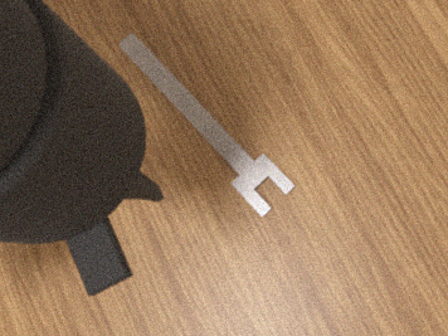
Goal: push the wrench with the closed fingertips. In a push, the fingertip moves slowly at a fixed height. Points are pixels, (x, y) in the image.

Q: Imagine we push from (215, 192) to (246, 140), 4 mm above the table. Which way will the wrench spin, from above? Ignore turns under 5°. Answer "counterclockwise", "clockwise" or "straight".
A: counterclockwise
